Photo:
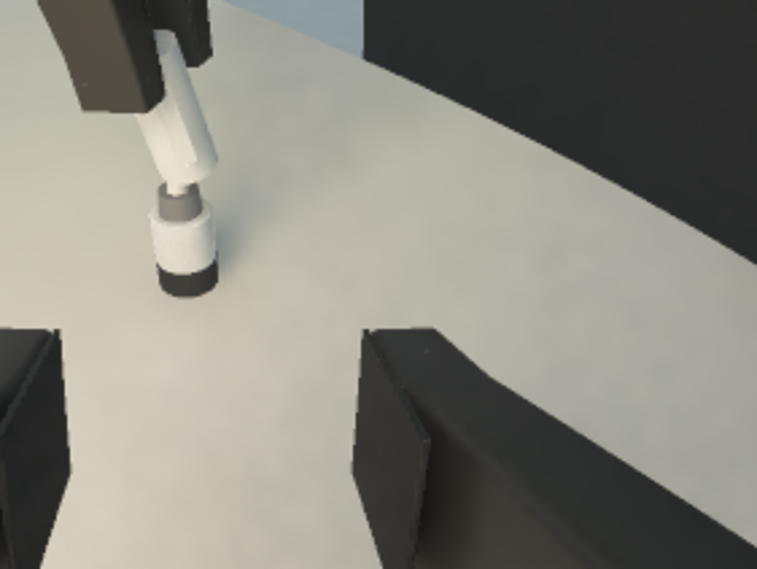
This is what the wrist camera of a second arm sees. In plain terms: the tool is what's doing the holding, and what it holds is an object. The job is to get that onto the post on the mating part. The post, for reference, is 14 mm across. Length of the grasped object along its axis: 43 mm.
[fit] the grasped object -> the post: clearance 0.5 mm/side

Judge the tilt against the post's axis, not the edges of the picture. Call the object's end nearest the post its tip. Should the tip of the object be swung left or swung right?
It should be swung left.
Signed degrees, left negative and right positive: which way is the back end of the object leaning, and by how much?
-12°
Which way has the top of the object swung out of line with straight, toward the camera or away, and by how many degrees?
Toward the camera, 8°
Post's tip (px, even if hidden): x=176, y=174
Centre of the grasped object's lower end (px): x=189, y=165
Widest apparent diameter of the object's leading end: 60 px
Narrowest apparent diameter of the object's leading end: 36 px
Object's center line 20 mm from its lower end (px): x=169, y=113
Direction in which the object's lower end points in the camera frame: [0.27, 0.66, 0.70]
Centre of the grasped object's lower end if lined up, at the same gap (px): x=175, y=167
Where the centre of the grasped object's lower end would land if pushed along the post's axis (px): x=190, y=171
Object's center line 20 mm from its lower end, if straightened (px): x=182, y=105
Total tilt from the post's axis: 15°
